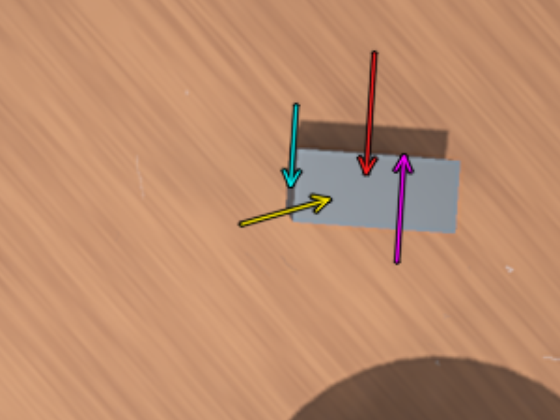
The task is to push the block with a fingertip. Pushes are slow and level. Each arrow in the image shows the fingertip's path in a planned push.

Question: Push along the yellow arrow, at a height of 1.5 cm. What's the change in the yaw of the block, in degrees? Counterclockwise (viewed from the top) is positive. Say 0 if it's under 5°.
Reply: 0
